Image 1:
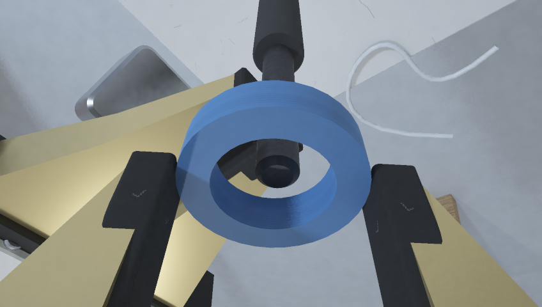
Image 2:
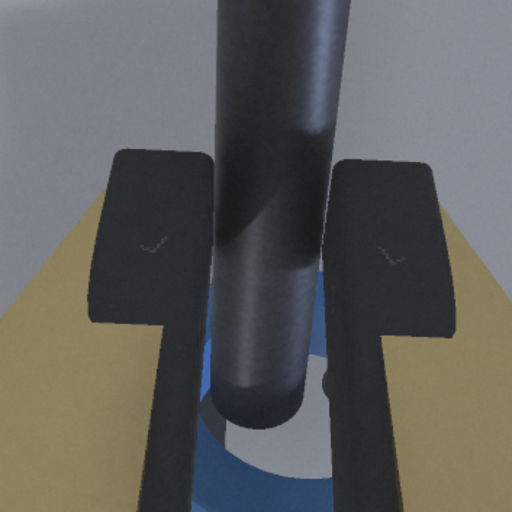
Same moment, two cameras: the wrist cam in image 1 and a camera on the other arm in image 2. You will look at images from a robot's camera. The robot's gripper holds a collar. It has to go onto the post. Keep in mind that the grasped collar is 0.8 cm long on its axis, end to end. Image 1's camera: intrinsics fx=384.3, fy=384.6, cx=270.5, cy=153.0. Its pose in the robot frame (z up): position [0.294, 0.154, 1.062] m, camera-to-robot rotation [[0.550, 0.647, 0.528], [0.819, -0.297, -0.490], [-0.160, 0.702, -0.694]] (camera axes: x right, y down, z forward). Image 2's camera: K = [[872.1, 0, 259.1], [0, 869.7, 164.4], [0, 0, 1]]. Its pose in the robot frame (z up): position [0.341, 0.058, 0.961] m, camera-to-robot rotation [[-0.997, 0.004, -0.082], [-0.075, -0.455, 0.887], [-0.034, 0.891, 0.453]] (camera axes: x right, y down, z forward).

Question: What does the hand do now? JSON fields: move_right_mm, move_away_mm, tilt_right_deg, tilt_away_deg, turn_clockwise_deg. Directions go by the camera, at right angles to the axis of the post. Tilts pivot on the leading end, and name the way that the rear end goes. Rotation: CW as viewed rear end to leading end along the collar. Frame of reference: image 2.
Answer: {"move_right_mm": -4.1, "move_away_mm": -2.8, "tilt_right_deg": 0, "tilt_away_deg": 0, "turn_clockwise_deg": 0}

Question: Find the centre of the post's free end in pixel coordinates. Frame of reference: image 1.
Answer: (277, 176)

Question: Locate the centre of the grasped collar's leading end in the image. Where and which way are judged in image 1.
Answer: (273, 158)

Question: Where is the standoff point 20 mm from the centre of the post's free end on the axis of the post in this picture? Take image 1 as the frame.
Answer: (276, 272)

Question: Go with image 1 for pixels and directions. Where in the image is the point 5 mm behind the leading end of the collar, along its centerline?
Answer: (273, 177)

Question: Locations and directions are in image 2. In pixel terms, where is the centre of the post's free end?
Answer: (256, 399)

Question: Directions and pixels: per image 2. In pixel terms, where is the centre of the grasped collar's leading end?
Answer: (302, 382)

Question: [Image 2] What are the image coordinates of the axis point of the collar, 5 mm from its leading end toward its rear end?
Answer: (298, 415)

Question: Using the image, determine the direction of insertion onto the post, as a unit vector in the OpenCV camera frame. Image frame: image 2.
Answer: [0.05, -0.80, -0.60]

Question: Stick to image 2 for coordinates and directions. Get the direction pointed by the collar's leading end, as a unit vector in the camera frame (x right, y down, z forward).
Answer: [0.05, -0.80, -0.60]

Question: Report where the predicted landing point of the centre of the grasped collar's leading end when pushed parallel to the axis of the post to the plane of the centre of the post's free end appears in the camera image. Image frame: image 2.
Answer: (302, 379)

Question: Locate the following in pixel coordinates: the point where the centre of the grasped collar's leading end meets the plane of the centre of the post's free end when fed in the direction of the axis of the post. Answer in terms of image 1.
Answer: (273, 156)
